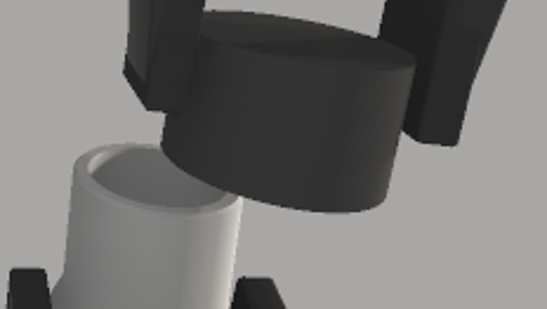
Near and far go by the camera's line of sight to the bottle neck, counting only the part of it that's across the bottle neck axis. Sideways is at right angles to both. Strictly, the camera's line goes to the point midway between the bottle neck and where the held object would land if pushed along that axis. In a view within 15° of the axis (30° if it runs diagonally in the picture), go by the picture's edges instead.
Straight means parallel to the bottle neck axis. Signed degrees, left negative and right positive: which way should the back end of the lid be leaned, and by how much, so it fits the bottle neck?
-3°
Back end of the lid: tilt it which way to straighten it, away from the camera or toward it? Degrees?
Toward the camera, 4°
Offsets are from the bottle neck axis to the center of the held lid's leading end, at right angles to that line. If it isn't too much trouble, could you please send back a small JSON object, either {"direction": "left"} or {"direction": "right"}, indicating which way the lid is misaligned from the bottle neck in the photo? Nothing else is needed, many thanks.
{"direction": "right"}
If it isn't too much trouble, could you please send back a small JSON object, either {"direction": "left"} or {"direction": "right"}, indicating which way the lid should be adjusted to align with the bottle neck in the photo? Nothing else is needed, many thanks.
{"direction": "left"}
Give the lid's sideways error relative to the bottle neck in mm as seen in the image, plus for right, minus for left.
+16 mm
